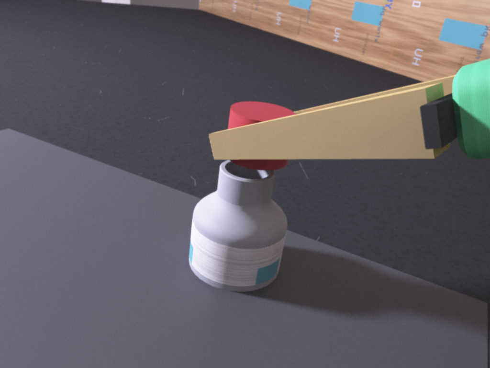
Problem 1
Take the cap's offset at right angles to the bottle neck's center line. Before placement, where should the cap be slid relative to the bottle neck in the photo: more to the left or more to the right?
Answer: It should be slid more to the left.
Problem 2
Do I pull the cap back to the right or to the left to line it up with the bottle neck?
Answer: left
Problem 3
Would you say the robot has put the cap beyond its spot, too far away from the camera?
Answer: Yes
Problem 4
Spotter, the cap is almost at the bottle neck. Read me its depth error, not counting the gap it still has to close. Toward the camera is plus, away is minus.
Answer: -2.5 mm
